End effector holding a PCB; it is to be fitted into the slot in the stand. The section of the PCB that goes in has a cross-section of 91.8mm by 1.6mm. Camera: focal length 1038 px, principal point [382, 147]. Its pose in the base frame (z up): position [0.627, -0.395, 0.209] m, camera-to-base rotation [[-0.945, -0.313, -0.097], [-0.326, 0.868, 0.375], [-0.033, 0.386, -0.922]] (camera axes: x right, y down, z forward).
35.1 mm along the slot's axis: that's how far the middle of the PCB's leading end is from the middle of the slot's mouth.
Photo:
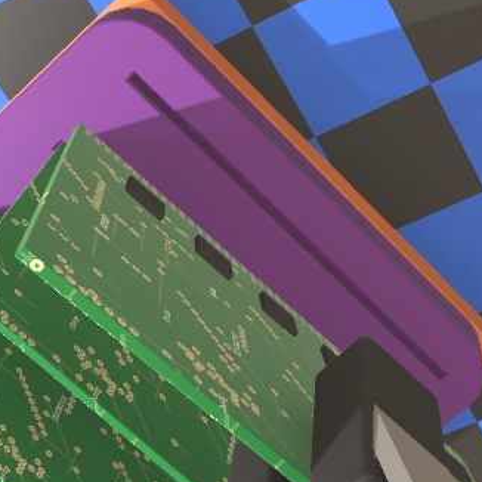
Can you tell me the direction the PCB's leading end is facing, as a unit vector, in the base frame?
[0.16, 0.24, -0.96]
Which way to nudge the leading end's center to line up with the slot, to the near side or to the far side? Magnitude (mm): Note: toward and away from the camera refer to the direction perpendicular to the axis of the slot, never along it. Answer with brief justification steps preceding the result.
Leading end at [282, 305], slot at [296, 236]
Gap along the axis ≈ 35.1 mm
Pushed straight in, it lands at [292, 224]
Its miss has a component of 11.7 px to the near side
Scale that way ≈ 4.48 px/mm
Offset = 11.7 / 4.48 = 2.6 mm
=> far side, 2.6 mm
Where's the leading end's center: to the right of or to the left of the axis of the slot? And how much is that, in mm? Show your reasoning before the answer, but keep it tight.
Leading end at [282, 305], slot at [296, 236]
Gap along the axis ≈ 35.1 mm
Pushed straight in, it lands at [292, 224]
Its miss has a component of 5.8 px left
Scale that way ≈ 4.9 px/mm
Offset = 5.8 / 4.9 = 1.2 mm
=> left, 1.2 mm
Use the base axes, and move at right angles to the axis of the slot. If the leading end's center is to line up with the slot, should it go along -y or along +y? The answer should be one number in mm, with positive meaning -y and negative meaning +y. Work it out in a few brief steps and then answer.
Move right ≈ 1.2 mm, along [-0.98, -0.20, -0.06]
Move to the far side ≈ 2.6 mm, along [-0.20, 0.98, 0.07]
y: 1.2 × -0.2 + 2.6 × 0.98 = 2.3 mm
=> -2.3
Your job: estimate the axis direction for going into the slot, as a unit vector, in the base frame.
[0.04, 0.08, -1.00]
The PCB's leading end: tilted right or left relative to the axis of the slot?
left
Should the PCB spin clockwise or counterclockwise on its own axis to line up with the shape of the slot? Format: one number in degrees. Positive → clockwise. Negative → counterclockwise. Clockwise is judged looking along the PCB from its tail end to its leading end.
1
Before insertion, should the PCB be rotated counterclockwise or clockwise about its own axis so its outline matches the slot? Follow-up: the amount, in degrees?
clockwise, 1°
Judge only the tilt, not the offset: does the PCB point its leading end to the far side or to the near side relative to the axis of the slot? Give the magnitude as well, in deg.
far side, 8°
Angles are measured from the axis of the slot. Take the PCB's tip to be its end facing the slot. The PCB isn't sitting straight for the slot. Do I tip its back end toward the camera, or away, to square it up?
Away
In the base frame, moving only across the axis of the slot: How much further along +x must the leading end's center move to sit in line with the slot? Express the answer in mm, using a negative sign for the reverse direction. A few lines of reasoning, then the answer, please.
Move right ≈ 1.2 mm, along [-0.98, -0.20, -0.06]
Move to the far side ≈ 2.6 mm, along [-0.20, 0.98, 0.07]
x: 1.2 × -0.98 + 2.6 × -0.2 = -1.7 mm
=> -1.7
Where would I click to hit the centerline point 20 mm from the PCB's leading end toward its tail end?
[295, 351]
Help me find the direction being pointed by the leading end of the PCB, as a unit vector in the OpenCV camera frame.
[-0.20, -0.21, 0.96]
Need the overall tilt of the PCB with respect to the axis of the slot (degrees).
12°
